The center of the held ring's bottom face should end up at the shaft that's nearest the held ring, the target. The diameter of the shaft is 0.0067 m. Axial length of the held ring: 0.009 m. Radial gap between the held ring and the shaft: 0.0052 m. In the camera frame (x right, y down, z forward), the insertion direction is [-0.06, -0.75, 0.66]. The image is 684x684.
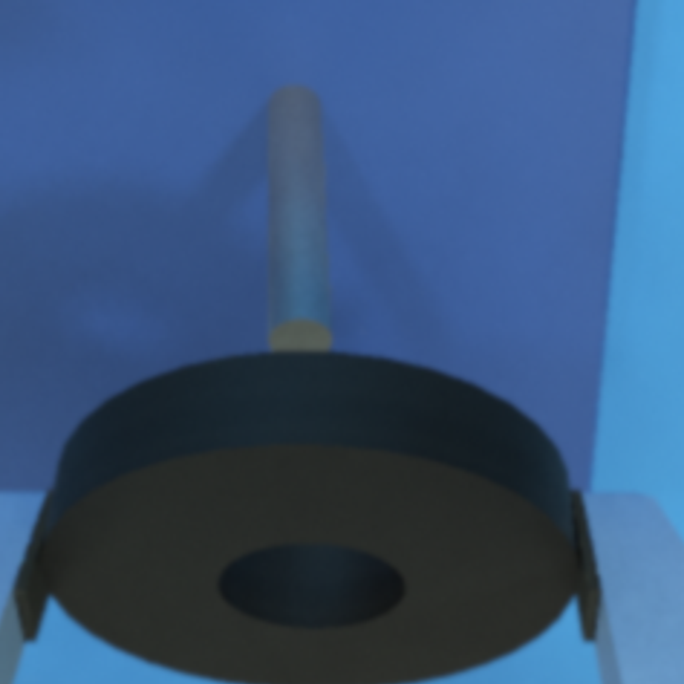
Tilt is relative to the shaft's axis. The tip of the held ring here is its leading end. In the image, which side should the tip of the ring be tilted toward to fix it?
Left
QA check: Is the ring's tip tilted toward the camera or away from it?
The tip is tilted 5° toward the camera.
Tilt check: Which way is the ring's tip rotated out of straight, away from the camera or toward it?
The tip is rotated 5° toward the camera.
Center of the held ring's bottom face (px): x=315, y=500
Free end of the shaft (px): x=300, y=340
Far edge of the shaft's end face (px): x=301, y=361
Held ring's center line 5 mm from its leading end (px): x=313, y=547
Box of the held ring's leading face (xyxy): [59, 348, 568, 611]
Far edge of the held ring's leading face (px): x=318, y=611
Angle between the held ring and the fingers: 20°
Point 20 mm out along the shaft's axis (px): x=304, y=495
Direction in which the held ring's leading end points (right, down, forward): [0.00, -0.80, 0.60]
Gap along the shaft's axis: 20.6 mm
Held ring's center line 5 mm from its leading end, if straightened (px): x=316, y=545
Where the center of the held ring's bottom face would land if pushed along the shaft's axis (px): x=310, y=340
